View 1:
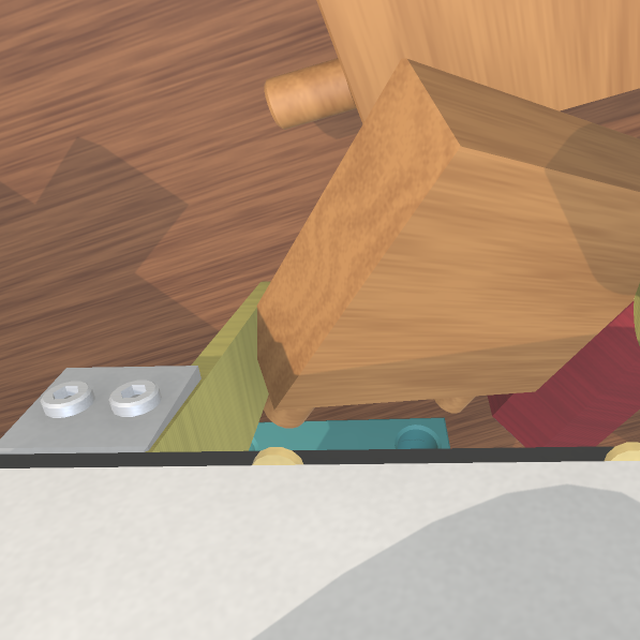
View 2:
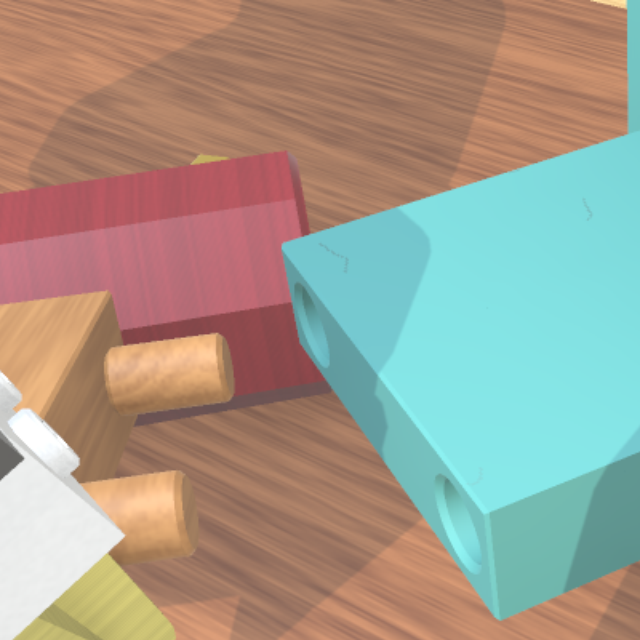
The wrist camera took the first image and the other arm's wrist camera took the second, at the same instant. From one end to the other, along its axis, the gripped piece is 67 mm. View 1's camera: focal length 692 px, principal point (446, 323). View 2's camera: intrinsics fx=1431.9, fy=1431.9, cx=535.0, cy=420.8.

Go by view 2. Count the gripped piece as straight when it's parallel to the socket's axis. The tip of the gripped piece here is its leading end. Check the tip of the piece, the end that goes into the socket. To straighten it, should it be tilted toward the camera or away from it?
Away from it
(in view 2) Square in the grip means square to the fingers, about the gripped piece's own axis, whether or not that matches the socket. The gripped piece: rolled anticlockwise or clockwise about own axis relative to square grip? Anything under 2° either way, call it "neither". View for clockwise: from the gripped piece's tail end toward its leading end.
anticlockwise
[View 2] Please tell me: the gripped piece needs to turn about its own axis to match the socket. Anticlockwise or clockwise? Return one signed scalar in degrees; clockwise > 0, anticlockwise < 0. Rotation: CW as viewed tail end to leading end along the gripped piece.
17
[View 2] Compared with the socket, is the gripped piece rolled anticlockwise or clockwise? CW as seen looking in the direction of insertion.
anticlockwise
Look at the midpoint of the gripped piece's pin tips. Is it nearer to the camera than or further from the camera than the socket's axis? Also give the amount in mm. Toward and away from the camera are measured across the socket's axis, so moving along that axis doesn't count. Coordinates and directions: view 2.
further, 5.9 mm
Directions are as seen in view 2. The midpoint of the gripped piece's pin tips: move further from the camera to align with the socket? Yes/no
no
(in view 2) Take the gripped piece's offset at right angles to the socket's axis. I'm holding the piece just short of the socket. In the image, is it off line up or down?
up
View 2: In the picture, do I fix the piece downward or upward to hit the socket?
Fix it downward in the picture.
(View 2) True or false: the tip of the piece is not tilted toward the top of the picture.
True
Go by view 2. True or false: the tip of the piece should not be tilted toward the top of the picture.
False
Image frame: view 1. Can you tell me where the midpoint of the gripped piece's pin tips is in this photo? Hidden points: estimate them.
(372, 404)
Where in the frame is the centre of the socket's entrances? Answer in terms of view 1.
(328, 448)
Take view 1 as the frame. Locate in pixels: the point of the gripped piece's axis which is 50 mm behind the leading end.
(521, 229)
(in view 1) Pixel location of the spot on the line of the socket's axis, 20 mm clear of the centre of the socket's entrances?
(336, 394)
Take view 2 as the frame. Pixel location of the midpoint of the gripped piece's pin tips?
(211, 430)
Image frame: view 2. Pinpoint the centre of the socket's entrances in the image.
(378, 416)
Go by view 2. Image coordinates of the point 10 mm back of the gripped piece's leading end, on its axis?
(118, 443)
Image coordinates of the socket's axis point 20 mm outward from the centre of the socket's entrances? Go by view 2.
(199, 481)
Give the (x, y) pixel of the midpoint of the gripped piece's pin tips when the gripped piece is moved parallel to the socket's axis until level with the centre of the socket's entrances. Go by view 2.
(351, 381)
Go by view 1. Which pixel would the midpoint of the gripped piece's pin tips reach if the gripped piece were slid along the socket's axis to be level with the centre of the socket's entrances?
(363, 446)
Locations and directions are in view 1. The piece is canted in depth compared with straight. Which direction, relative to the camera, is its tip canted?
Toward the camera
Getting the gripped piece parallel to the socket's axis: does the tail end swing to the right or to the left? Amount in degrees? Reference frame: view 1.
left, 20°
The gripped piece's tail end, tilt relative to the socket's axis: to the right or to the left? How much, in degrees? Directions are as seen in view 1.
right, 20°
